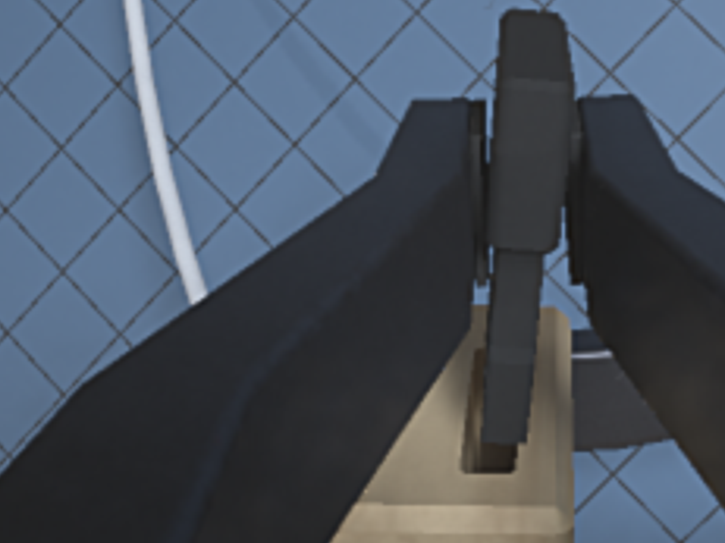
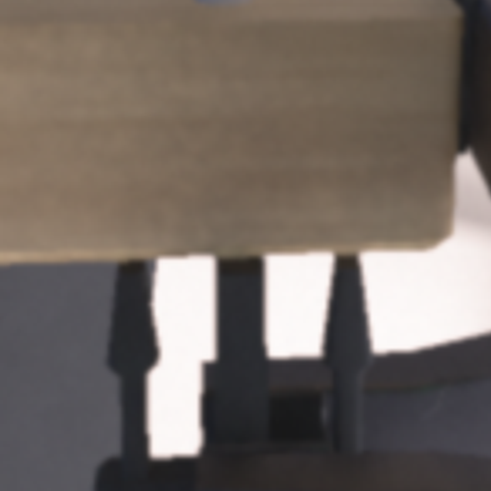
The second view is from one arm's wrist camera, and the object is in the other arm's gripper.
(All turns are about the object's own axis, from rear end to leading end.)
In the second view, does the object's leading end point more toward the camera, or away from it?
Toward
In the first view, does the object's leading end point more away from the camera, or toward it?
Away
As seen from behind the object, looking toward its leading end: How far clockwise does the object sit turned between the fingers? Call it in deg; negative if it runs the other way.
0
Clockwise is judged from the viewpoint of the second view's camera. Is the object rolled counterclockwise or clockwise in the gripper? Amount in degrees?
0°
